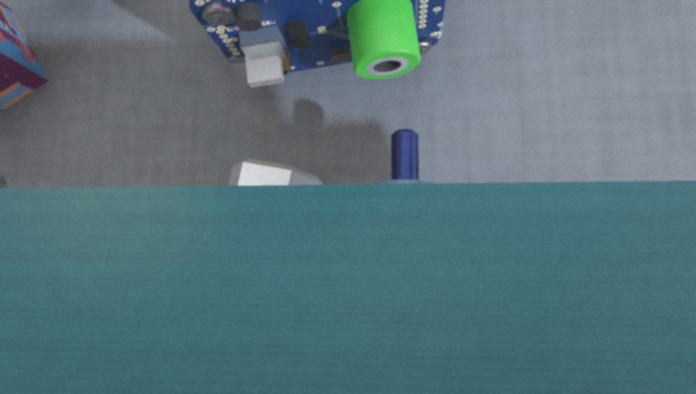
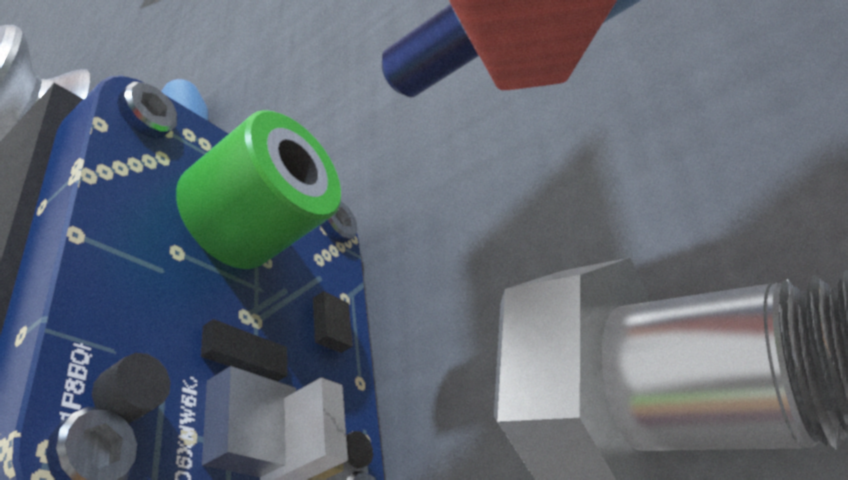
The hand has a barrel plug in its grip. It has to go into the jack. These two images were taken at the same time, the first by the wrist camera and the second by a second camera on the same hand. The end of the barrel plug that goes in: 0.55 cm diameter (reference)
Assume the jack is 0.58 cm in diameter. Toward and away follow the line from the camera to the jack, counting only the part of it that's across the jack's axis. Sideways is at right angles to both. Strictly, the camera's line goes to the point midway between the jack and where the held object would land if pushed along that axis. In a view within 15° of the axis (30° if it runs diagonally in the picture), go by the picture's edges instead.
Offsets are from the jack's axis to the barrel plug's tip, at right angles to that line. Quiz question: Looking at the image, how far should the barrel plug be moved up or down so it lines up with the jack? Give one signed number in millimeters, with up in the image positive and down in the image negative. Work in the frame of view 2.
-0.9 mm
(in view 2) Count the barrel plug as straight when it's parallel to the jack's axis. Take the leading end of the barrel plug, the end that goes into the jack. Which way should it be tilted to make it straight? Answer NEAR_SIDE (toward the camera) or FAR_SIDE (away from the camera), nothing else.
NEAR_SIDE
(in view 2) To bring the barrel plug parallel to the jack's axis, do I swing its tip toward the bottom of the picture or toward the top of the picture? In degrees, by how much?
Down, 4°
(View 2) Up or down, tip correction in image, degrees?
Down 4°
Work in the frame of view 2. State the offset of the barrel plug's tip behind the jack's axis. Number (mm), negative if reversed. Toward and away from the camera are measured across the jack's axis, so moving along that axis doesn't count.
+1.3
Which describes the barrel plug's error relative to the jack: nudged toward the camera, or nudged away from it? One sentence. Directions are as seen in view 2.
It's nudged away from the camera.
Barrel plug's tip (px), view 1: (404, 131)
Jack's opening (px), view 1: (387, 66)
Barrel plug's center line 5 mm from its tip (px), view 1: (404, 156)
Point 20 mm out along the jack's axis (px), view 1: (401, 160)
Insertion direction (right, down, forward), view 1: [-0.12, -0.98, 0.17]
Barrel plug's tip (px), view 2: (394, 77)
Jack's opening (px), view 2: (298, 162)
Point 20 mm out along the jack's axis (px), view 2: (441, 52)
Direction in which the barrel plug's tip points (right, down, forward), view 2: [-0.77, 0.37, 0.52]
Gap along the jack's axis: 14.2 mm
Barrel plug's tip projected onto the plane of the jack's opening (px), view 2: (297, 152)
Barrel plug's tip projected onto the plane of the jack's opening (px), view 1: (394, 65)
